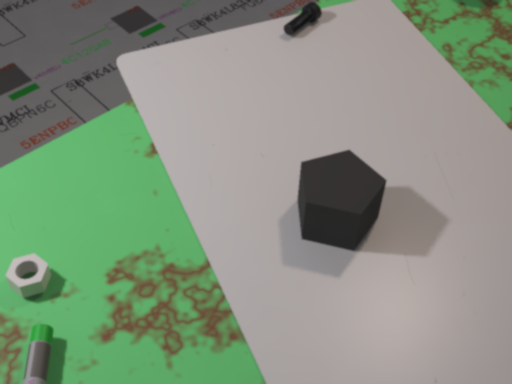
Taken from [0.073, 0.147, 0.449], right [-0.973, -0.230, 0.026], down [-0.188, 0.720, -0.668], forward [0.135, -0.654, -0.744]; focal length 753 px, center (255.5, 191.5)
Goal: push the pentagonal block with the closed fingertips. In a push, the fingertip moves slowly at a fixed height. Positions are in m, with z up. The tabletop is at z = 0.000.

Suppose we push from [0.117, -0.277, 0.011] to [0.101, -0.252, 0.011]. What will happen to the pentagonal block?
It slides along with almost no turn.
